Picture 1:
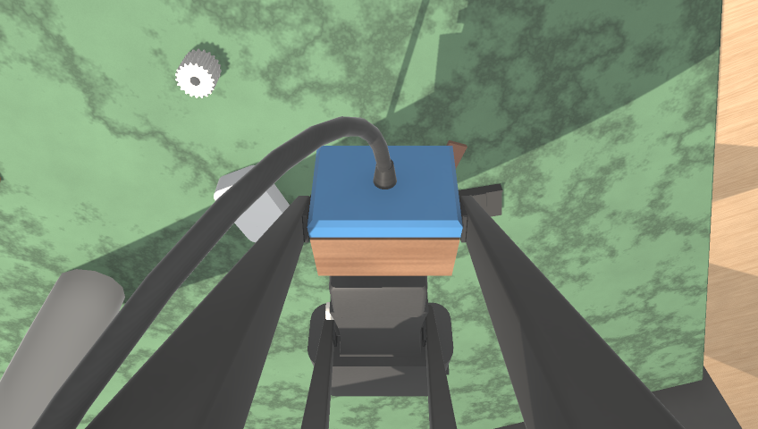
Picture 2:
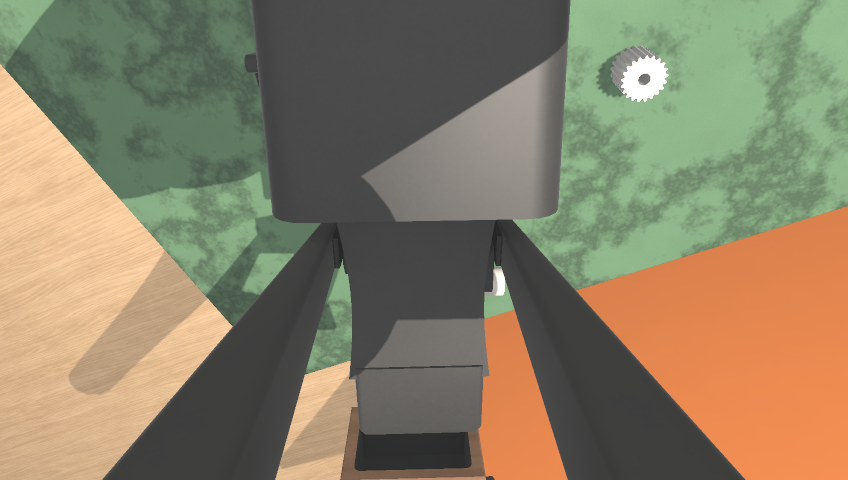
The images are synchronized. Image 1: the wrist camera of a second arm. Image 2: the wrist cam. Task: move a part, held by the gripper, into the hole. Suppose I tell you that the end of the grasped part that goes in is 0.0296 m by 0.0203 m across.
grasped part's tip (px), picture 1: (378, 259)
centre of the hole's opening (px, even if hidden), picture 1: (384, 235)
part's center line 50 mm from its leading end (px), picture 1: (380, 326)
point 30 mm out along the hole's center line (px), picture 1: (384, 286)
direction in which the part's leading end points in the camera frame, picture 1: [0.00, -0.60, -0.80]
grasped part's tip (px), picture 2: (420, 405)
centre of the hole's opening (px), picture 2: (413, 438)
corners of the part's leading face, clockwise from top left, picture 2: (368, 383), (470, 380), (478, 431), (362, 434)
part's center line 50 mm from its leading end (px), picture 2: (416, 226)
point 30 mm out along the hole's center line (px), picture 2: (411, 346)
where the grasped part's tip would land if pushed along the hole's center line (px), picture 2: (420, 440)
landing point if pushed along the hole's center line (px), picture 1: (377, 237)
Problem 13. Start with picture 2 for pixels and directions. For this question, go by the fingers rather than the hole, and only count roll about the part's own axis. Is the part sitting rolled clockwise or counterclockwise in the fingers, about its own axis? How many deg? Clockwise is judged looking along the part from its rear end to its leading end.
0°
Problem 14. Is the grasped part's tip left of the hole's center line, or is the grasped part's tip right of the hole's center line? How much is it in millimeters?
right, 2.0 mm
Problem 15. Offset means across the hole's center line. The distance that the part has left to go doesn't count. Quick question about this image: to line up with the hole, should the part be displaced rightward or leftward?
It should be displaced leftward.
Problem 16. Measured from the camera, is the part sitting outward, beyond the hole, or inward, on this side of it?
Inward
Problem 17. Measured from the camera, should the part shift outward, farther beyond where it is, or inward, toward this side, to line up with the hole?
Outward
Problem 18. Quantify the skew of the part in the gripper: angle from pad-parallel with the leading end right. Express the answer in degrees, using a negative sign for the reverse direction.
0
